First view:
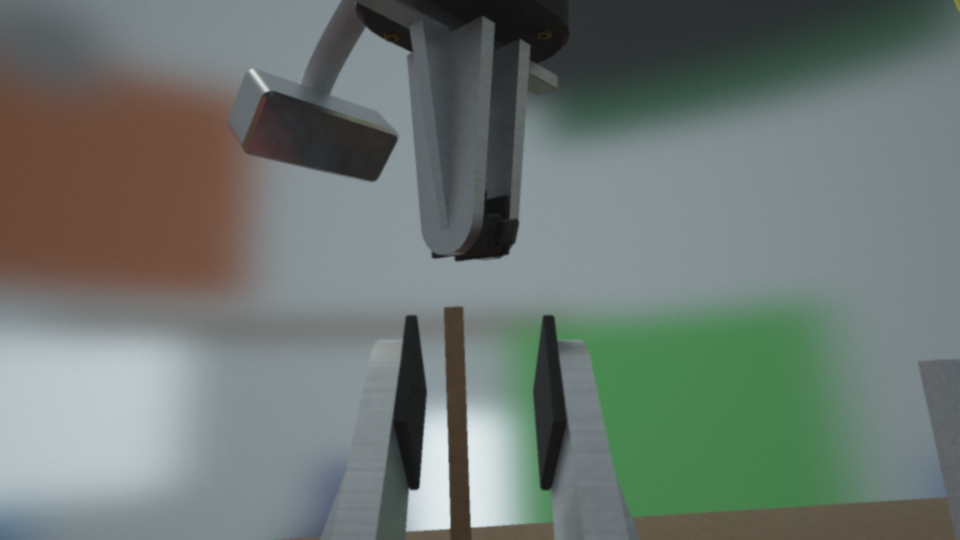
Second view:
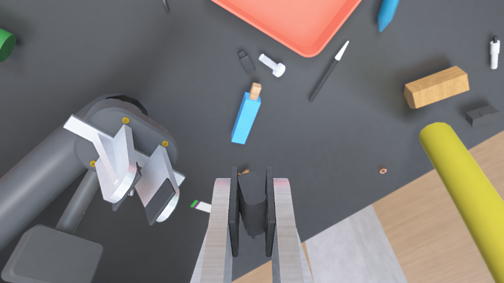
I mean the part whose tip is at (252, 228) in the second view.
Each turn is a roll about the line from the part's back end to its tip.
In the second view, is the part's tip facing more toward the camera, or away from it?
away
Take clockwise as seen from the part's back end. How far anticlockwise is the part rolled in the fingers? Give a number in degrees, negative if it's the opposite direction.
16.5
